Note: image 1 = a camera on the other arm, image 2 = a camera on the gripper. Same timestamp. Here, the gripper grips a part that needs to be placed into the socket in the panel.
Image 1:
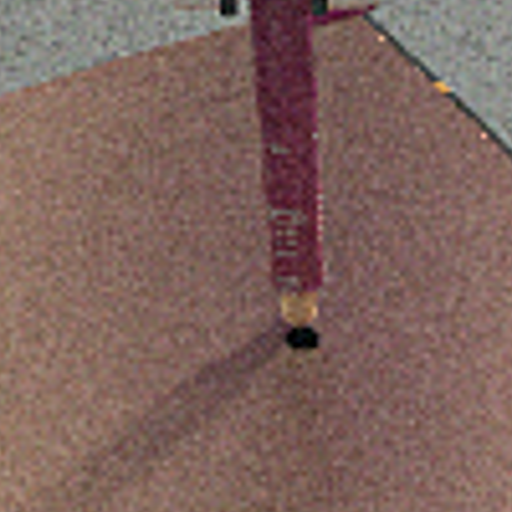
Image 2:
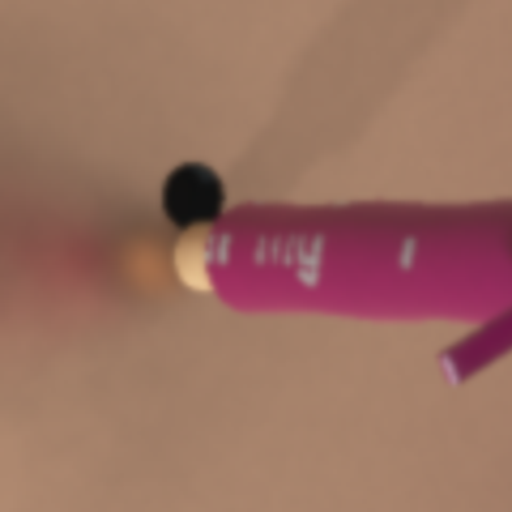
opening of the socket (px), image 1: (302, 339)
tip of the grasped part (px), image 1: (299, 313)
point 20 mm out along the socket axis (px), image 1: (301, 195)
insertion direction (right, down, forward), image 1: [0.00, 0.61, 0.79]
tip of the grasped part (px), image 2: (203, 256)
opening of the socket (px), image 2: (193, 196)
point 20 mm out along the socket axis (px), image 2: (376, 192)
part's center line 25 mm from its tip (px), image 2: (460, 262)
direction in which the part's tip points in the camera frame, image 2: [-0.57, 0.00, 0.82]
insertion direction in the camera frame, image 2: [-0.54, 0.00, 0.84]
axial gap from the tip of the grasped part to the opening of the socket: 0.7 mm
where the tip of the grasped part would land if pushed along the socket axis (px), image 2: (197, 256)
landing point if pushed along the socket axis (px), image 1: (299, 318)
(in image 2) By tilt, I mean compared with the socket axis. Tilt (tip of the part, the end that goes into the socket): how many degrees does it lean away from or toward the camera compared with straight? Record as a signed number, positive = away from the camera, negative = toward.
-2°
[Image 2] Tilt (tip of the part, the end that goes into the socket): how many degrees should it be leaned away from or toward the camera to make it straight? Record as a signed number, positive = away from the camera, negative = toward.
2°
